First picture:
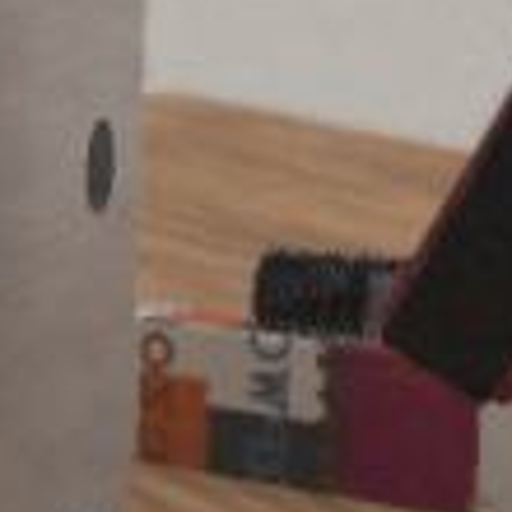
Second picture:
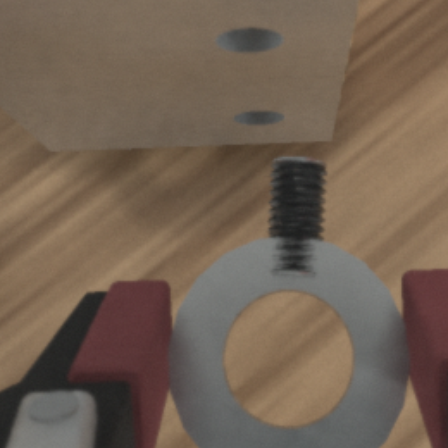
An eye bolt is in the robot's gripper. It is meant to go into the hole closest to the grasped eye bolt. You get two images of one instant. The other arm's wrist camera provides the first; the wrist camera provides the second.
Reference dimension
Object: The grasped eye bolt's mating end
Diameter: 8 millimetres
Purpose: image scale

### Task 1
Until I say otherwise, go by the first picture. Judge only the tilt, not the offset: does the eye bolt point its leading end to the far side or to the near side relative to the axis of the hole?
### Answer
far side

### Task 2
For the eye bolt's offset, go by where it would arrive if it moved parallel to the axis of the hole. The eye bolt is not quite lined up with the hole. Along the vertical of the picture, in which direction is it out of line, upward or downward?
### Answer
Downward

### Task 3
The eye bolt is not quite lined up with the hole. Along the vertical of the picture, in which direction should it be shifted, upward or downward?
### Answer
Upward

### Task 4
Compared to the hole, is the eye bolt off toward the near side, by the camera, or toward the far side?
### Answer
Toward the far side, 7.2 mm.

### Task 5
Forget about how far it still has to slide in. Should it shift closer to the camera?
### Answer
Yes
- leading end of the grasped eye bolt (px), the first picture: (264, 288)
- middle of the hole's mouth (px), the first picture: (100, 167)
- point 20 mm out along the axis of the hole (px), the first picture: (319, 180)
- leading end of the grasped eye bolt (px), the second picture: (299, 162)
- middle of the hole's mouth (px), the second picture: (249, 40)
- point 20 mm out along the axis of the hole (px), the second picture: (253, 193)
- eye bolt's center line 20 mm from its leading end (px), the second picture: (291, 313)
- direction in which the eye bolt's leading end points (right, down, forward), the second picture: [0.06, -0.95, 0.31]
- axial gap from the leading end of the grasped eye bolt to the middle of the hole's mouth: 14.0 mm
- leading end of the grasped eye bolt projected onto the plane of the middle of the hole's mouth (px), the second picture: (295, 66)
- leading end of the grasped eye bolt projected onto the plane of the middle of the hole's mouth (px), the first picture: (114, 278)

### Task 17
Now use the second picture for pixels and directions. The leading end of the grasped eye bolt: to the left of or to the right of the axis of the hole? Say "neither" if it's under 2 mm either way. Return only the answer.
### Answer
right

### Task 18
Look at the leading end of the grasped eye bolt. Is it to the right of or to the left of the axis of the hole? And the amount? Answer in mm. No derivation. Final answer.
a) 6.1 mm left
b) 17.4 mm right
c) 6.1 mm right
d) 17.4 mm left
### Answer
c
